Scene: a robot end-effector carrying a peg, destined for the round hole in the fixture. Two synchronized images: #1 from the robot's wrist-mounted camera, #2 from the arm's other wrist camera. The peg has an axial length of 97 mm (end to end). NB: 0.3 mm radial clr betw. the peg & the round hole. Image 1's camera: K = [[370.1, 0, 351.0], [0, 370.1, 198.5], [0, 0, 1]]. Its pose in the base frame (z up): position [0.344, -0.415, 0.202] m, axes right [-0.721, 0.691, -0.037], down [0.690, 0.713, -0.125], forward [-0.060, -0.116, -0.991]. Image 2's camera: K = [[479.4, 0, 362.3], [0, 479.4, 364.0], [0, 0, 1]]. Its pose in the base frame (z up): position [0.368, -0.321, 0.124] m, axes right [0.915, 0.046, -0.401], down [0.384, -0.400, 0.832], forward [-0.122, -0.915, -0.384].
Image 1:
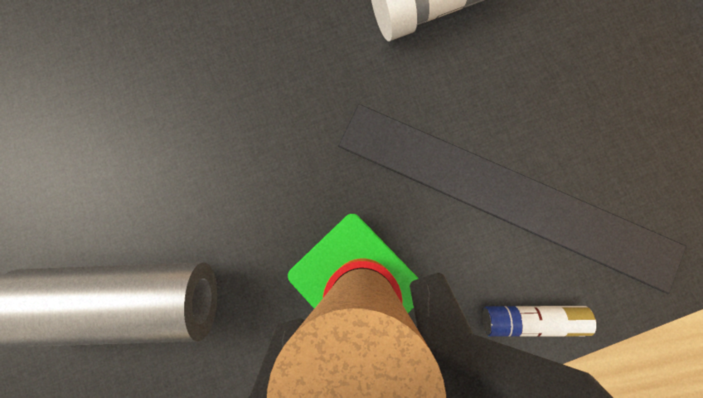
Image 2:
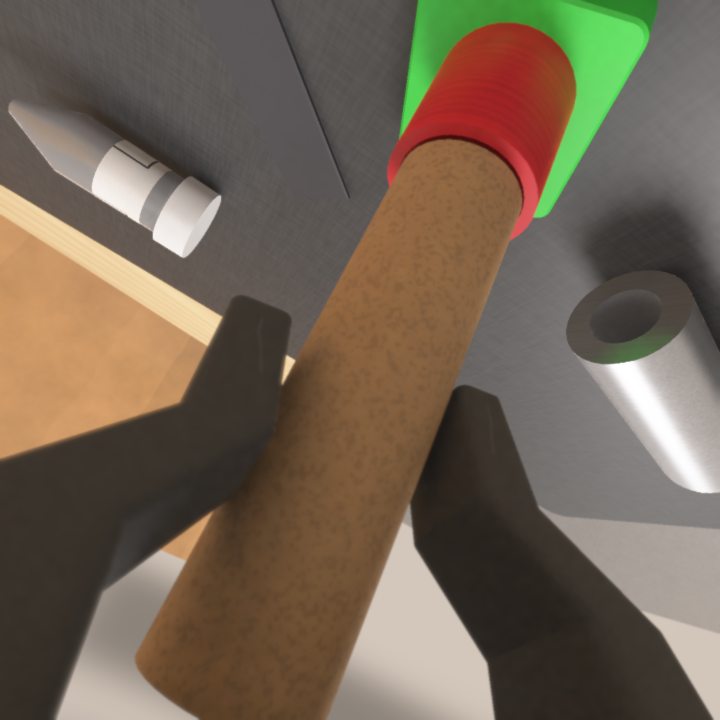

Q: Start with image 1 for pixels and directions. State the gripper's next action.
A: It's lined up and straight, so guide it straight in.
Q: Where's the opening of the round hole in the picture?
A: (362, 301)
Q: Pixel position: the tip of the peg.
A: (362, 302)
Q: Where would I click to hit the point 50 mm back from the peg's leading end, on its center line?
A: (360, 330)
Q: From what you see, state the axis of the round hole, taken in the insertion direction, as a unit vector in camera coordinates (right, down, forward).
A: [0.04, 0.13, 0.99]
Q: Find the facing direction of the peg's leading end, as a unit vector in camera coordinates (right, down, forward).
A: [0.04, 0.12, 0.99]
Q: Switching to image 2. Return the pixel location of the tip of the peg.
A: (457, 196)
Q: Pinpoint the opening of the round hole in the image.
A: (458, 192)
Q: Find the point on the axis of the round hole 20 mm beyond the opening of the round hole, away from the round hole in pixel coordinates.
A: (426, 262)
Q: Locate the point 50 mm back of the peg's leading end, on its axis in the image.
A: (364, 397)
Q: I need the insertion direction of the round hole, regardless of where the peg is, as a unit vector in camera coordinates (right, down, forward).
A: [0.40, -0.83, 0.38]
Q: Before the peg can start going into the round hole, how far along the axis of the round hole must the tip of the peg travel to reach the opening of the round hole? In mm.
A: 1.3 mm
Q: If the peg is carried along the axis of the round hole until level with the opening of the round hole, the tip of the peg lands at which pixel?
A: (459, 192)
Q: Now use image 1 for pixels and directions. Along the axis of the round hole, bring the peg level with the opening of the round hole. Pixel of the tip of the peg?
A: (362, 302)
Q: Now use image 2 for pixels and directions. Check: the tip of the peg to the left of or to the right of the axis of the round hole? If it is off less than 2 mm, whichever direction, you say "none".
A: none
